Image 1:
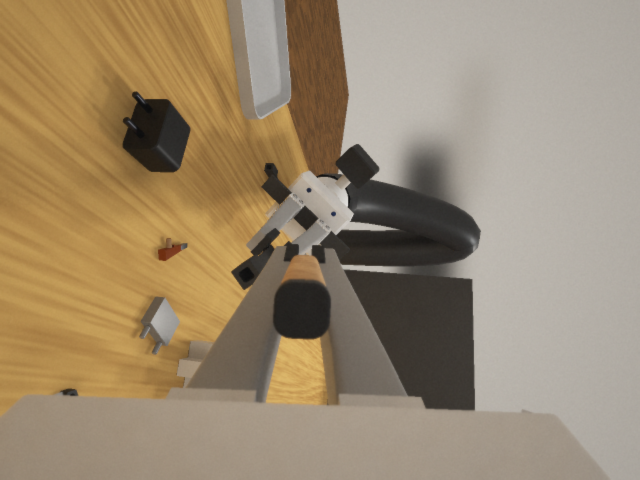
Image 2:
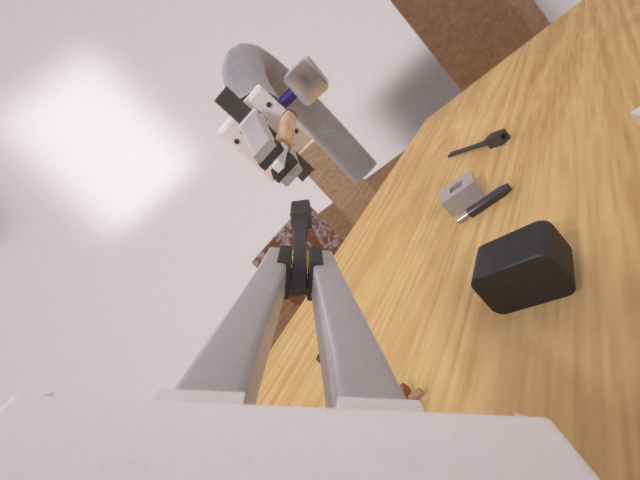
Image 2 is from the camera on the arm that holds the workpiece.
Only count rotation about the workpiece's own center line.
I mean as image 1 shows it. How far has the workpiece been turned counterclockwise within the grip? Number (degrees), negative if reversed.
-12

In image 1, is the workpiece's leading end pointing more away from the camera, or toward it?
toward
